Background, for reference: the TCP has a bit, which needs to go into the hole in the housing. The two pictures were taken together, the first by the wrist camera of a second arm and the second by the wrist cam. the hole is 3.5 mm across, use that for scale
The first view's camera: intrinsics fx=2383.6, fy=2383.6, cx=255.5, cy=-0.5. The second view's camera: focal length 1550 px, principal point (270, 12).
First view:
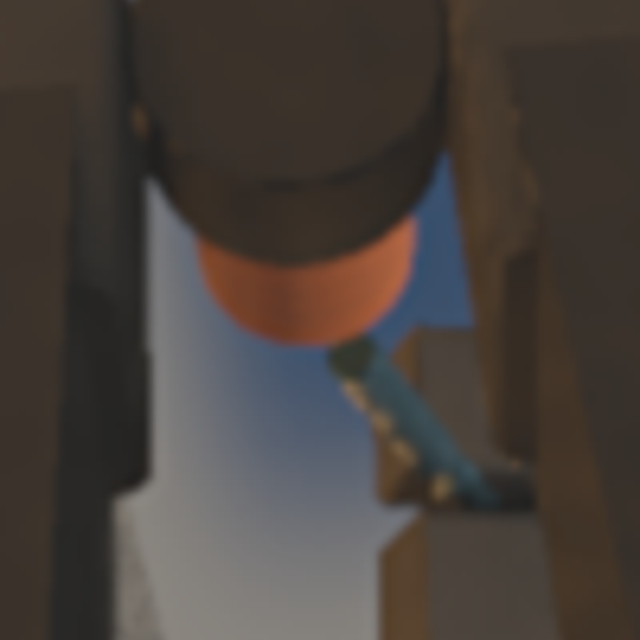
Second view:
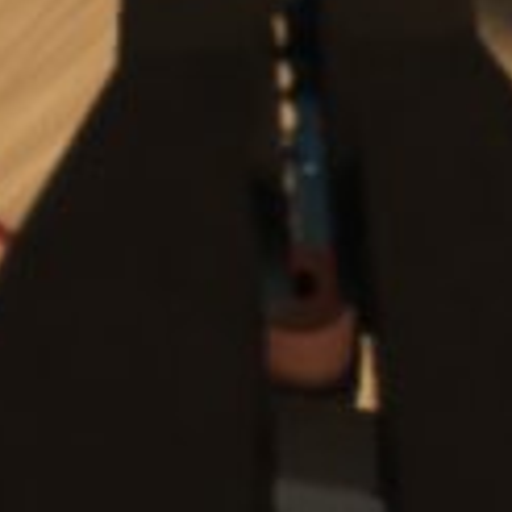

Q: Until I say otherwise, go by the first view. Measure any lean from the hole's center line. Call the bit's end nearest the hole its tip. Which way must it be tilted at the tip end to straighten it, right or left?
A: right
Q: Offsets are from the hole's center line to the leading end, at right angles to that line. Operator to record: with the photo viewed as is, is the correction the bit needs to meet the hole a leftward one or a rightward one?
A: Leftward
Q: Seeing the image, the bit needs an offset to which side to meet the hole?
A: The left
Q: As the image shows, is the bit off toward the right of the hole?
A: Yes
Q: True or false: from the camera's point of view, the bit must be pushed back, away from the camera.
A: True
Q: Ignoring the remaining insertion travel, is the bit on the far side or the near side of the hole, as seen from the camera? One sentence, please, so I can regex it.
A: It is on the near side.
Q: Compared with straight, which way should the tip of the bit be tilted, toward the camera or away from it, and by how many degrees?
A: Away from the camera, 2.3°
